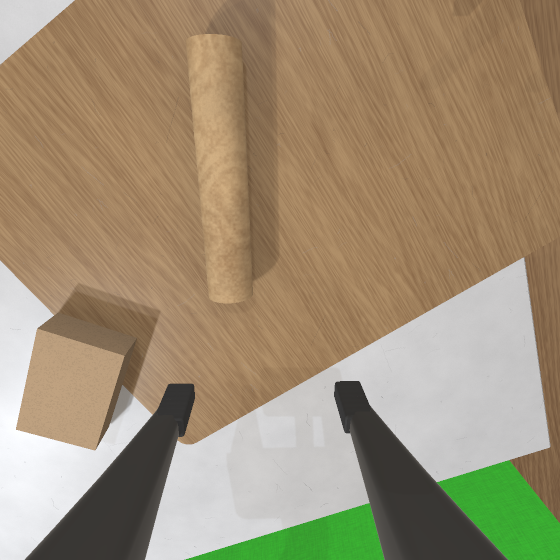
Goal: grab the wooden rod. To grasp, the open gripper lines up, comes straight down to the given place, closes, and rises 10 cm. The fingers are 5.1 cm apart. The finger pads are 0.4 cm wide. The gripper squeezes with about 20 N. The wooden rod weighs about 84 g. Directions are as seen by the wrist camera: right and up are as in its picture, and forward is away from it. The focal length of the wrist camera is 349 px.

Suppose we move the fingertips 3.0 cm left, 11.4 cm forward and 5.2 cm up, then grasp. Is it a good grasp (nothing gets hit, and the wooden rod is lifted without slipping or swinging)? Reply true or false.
false
